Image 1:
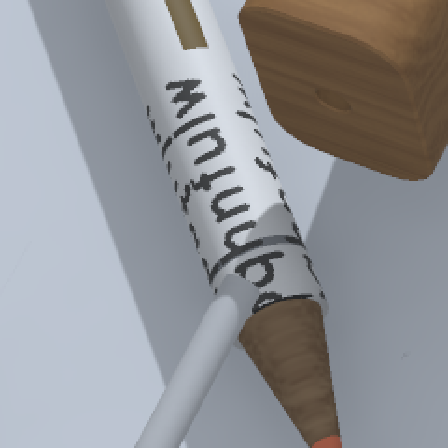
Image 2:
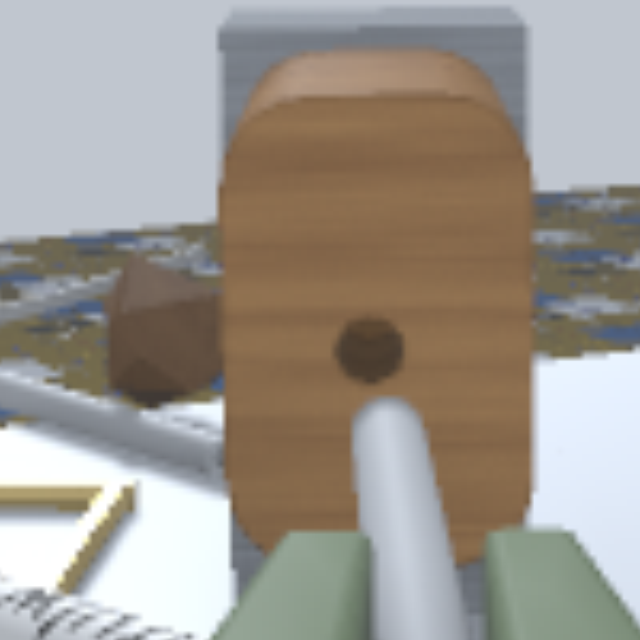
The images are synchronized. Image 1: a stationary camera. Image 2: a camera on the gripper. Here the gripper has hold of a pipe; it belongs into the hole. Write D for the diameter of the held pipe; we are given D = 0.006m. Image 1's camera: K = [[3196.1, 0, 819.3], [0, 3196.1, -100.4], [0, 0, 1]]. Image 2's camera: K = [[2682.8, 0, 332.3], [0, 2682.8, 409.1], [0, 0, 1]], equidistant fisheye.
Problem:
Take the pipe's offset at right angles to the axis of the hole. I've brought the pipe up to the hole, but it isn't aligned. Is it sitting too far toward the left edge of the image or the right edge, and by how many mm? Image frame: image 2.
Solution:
The right edge, 1.4 mm
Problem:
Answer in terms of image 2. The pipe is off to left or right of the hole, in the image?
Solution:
Right
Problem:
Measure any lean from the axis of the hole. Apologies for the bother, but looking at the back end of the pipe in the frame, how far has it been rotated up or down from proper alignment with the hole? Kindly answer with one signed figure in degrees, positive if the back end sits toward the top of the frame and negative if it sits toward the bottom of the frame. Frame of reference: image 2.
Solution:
+2°
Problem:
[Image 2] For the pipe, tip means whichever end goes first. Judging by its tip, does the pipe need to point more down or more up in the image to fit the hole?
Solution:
up
